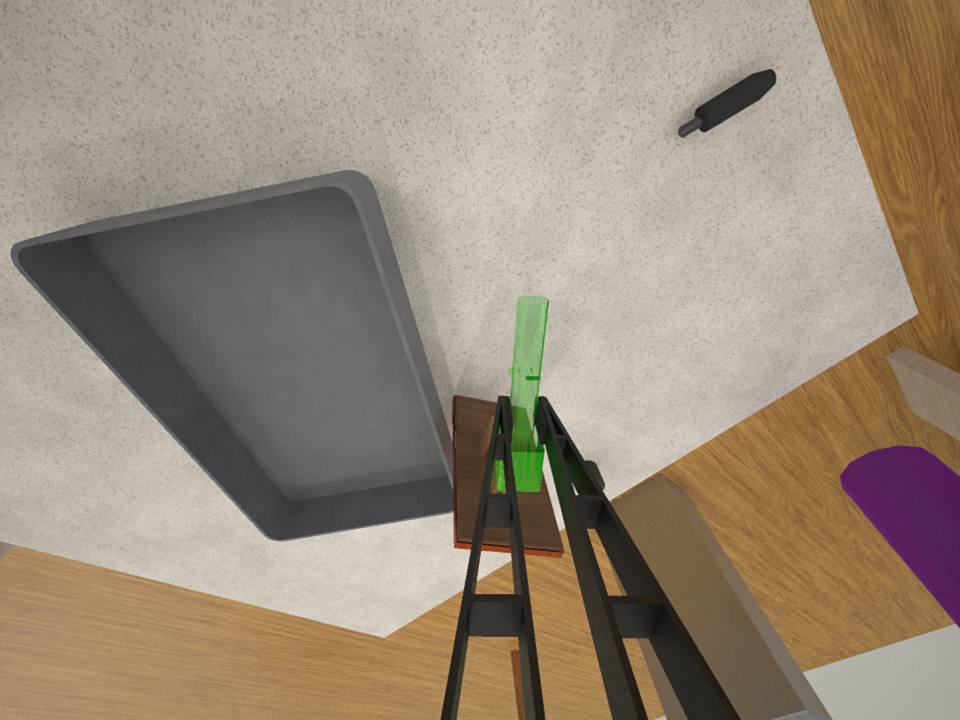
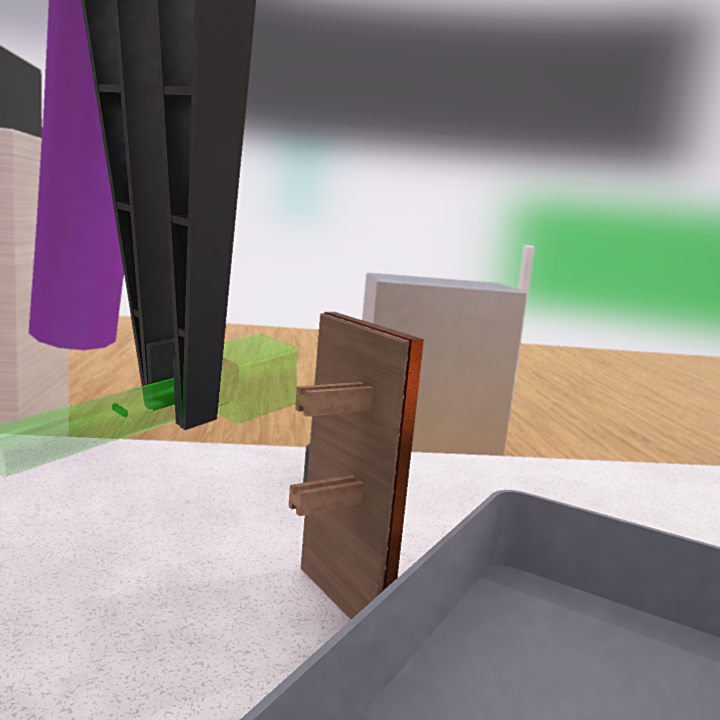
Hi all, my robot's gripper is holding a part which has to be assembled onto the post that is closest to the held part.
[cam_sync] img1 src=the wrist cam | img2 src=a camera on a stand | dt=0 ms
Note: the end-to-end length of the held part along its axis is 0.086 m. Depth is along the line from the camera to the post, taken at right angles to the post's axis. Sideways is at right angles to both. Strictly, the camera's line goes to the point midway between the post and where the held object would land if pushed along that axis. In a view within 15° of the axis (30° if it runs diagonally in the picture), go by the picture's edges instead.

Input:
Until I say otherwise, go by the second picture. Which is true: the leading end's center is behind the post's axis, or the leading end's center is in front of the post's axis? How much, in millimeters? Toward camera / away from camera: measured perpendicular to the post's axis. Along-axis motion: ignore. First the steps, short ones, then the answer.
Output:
The second picture: leading end at [277, 368], post at [301, 401]
The first picture: leading end at [516, 476], post at [506, 469]
Let g be the gap along the axis, d the offset away from the second picture's camera, and s the offset downward in the second picture
s ≈ -11.5 mm
In the second picture it looks 7.1 mm out along the axis: 0.88 g + 0.47 d + 0.01 s = 7.1
In the first picture it looks 5.4 mm across the axis (right is positive): 0.71 d - 0.7 s = 5.4
Solving: g = 10.2 mm, d = -3.7 mm
Answer: In front, 3.7 mm

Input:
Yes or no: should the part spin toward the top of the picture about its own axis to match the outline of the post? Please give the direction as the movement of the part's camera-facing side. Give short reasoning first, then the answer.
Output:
Across its leading end, its midline runs from [277, 395] to [277, 339]
Matched to the post, that would run from [278, 396] to [275, 339]
So it's rolled about 5° toward the bottom of the picture
Answer: Yes

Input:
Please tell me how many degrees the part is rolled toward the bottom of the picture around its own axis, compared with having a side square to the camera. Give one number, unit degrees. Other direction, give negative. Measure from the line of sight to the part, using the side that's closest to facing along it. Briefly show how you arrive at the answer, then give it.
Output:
Across its leading end, its midline runs from [277, 395] to [277, 339]
Square to the camera, that would run from [286, 397] to [268, 339]
So it's rolled about 27° toward the bottom of the picture
Answer: 27

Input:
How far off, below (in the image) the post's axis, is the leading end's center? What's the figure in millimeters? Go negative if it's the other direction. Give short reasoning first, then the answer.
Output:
Leading end at [277, 368], post at [301, 401]
Gap along the axis ≈ 10.1 mm
Pushed straight on, it lands at [304, 366]
Its miss has a component of 34.1 px toward the top of the picture
Scale that way ≈ 2.98 px/mm
Offset = 34.1 / 2.98 = 11.4 mm
Answer: -11.4

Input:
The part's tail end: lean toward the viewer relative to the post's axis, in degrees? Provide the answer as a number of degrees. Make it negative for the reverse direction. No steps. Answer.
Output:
12

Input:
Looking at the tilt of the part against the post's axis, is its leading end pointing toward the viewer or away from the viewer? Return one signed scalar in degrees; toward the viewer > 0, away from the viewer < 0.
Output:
-12

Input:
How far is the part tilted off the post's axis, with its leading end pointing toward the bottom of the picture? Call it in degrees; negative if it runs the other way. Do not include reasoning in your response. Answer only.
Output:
-11

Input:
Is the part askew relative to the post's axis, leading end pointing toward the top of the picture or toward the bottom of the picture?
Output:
Up
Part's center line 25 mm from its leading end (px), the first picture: [520, 433]
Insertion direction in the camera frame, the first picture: [-0.29, 0.81, 0.51]
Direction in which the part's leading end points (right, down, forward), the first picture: [-0.03, 0.90, 0.44]
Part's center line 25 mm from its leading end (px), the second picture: [213, 387]
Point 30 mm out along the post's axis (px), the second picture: [217, 408]
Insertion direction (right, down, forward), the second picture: [0.84, -0.04, 0.55]
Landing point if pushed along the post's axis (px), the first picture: [509, 489]
